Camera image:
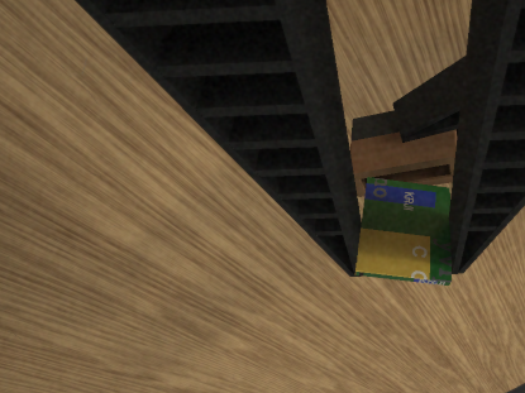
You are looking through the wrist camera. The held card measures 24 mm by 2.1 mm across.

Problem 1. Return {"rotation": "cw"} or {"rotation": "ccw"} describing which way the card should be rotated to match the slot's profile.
{"rotation": "ccw"}
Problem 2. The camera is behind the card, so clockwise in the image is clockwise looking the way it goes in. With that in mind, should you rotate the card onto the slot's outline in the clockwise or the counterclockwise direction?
Rotate it in the counterclockwise direction.
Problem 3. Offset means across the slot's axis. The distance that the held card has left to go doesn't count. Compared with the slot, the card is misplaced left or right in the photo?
Right
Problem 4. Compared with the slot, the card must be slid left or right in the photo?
Left
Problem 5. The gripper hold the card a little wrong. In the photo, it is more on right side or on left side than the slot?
Right side
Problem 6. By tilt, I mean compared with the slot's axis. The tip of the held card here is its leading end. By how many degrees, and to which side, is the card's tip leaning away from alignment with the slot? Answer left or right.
3 degrees, right
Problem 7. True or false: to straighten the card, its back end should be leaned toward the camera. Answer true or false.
false
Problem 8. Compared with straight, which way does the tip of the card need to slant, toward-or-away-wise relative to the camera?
Toward the camera
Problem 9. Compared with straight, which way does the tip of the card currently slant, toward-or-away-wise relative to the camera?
Away from the camera
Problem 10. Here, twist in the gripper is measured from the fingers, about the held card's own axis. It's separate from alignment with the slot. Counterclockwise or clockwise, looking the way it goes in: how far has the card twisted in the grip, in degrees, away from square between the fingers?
clockwise, 9 degrees
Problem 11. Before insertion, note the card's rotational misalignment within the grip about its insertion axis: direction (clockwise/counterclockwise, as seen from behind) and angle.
Clockwise, 9°
